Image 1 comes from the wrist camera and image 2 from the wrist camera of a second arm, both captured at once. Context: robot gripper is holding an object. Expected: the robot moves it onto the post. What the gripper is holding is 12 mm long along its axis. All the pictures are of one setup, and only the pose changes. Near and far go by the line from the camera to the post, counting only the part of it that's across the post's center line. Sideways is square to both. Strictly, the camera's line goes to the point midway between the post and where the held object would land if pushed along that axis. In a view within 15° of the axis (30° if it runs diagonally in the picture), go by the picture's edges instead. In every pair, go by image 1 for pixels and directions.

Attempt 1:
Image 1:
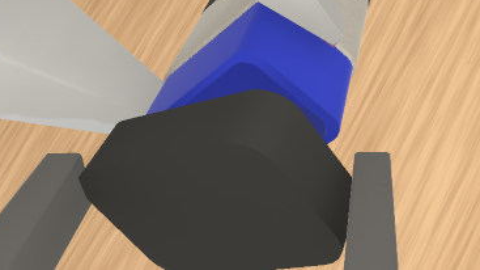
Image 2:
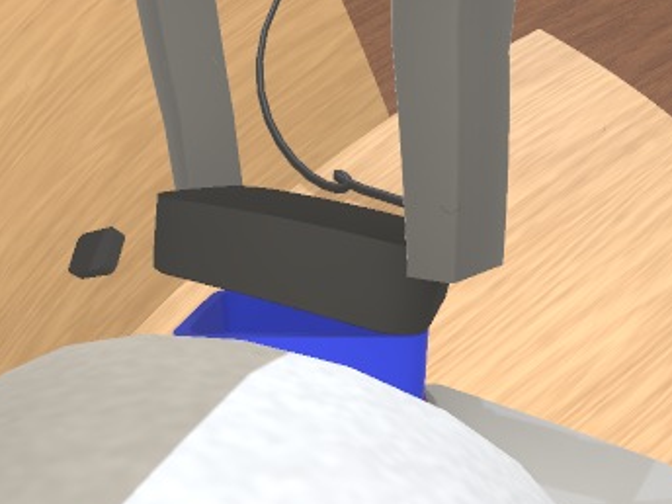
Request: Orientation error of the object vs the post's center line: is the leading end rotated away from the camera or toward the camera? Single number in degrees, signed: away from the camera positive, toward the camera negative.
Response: -10
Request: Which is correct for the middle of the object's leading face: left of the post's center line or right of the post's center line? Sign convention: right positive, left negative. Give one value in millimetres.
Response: 2
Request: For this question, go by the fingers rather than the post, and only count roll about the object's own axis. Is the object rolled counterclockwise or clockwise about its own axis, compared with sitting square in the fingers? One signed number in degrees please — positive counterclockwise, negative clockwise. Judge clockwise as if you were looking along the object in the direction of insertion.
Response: 28
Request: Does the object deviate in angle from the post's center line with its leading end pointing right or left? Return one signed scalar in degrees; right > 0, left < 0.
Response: 5
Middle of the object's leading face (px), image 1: (233, 163)
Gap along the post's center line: 5 mm

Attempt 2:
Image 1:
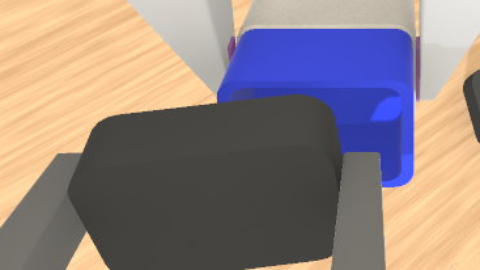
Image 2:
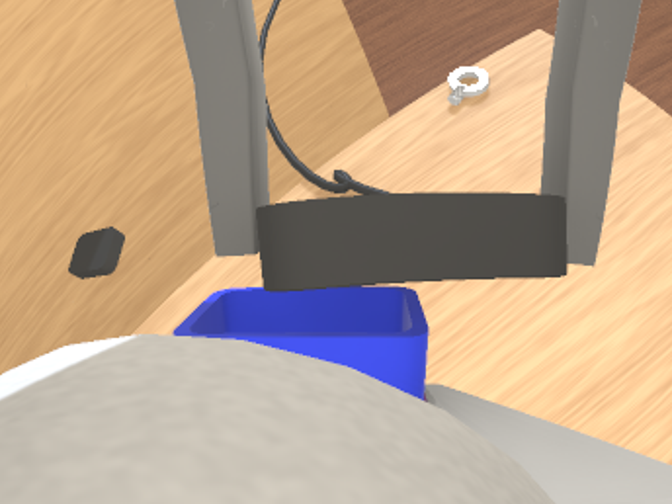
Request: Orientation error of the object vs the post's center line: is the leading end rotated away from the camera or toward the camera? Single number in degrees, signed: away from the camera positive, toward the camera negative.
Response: -7
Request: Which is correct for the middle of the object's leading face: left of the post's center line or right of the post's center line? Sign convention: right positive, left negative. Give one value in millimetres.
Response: -17
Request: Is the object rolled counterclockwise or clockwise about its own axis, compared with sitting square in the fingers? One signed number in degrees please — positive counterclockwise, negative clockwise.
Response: 5
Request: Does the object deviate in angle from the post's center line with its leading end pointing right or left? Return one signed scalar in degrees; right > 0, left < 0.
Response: -6
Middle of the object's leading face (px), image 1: (225, 163)
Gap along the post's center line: 6 mm

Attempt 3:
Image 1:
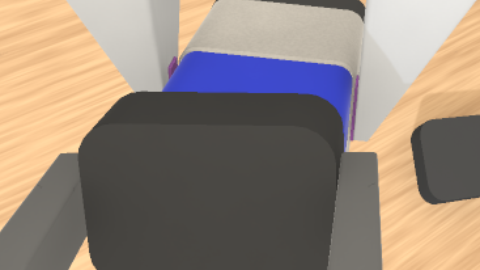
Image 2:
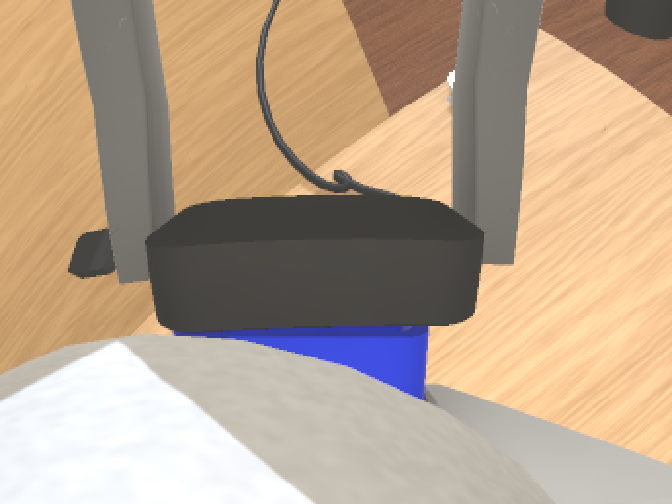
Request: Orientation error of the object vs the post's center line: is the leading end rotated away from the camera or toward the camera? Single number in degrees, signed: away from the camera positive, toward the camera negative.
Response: 4
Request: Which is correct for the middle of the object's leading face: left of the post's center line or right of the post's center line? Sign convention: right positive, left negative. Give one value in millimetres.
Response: -3
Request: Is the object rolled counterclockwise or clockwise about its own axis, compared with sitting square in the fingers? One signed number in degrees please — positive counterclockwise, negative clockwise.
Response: 0
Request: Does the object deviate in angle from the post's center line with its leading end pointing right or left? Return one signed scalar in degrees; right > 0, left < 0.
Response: 3
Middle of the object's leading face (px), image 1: (228, 169)
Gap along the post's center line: 5 mm

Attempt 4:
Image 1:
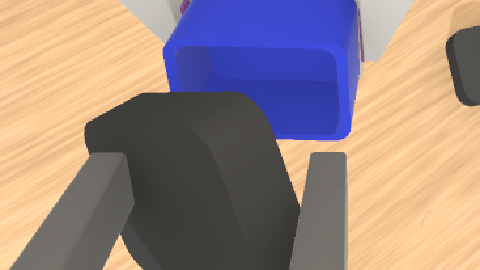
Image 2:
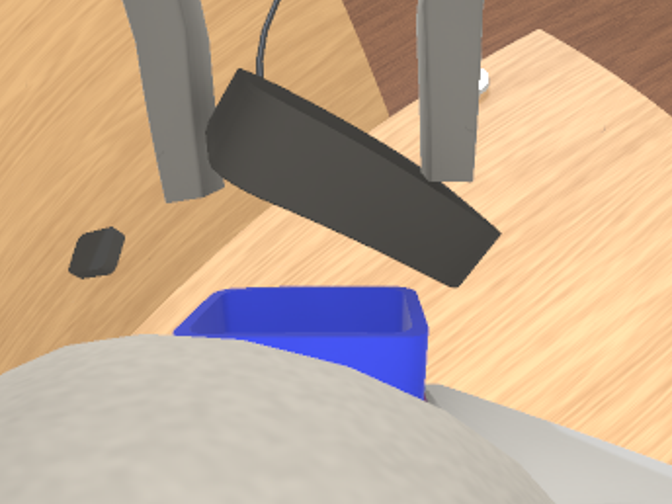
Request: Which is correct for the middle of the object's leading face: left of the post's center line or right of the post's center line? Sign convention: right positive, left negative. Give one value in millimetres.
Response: -3
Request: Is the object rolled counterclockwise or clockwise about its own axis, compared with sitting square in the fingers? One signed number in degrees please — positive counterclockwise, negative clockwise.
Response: 22
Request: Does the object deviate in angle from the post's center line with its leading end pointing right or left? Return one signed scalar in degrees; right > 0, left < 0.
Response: 33
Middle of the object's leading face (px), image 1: (215, 170)
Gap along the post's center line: 18 mm
